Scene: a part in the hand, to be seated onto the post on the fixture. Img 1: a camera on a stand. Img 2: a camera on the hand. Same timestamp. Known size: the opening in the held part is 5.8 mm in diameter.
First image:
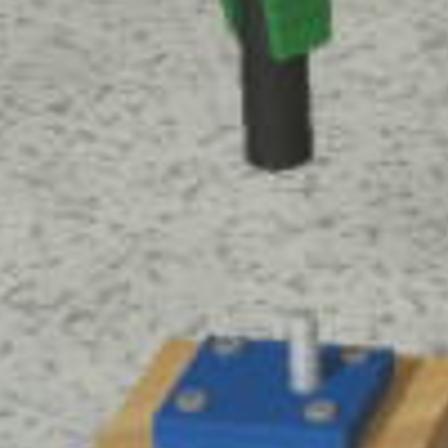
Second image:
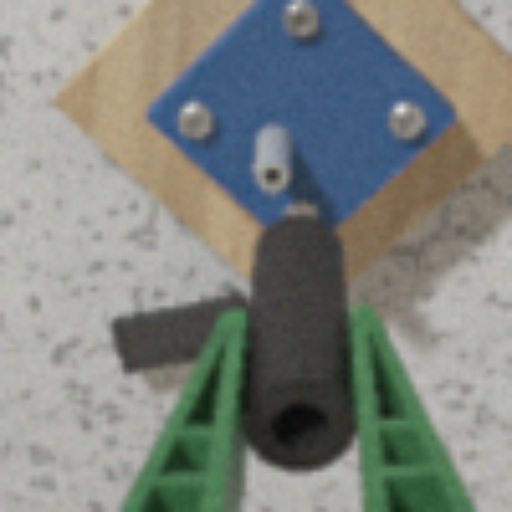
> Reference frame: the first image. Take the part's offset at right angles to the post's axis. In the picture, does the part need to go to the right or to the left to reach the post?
It needs to go to the right.
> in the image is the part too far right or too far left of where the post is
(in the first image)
too far left
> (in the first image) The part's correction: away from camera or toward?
Toward the camera.
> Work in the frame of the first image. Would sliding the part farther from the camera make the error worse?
Yes
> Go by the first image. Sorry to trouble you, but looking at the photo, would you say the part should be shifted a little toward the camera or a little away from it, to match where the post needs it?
toward
